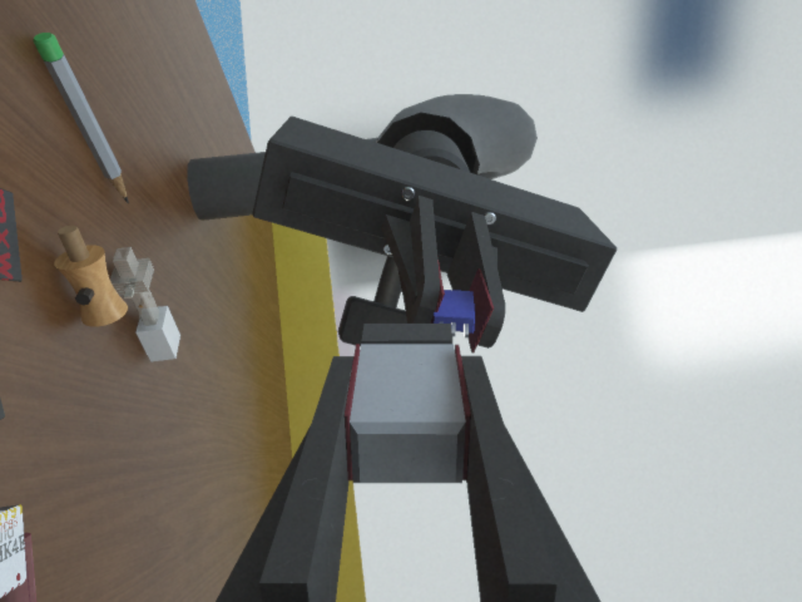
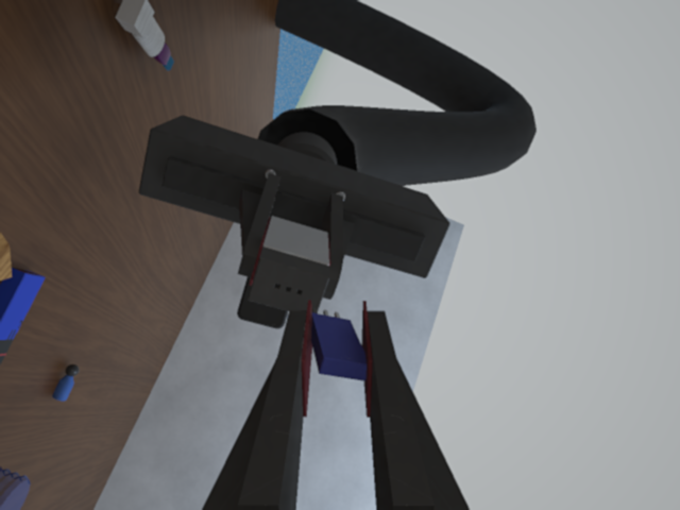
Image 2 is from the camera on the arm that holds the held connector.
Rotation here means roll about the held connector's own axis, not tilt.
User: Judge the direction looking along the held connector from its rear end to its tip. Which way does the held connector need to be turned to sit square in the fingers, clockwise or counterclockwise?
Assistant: Counterclockwise

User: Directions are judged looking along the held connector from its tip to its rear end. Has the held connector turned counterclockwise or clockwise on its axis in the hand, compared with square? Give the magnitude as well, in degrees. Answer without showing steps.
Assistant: Counterclockwise, 15 deg

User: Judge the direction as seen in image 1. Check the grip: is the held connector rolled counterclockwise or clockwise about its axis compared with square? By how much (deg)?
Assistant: Counterclockwise, 15 deg

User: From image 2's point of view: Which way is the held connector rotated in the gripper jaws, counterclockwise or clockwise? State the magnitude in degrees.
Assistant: Clockwise, 15 deg
